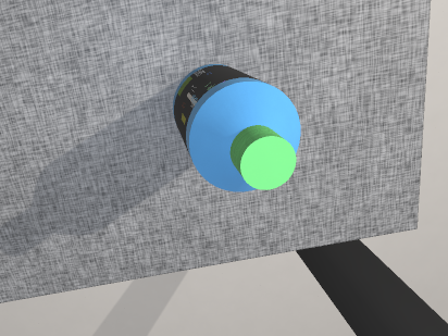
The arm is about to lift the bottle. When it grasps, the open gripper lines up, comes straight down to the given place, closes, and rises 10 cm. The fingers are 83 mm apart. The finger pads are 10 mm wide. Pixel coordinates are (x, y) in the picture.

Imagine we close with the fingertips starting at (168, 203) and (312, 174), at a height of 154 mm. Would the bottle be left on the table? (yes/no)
yes
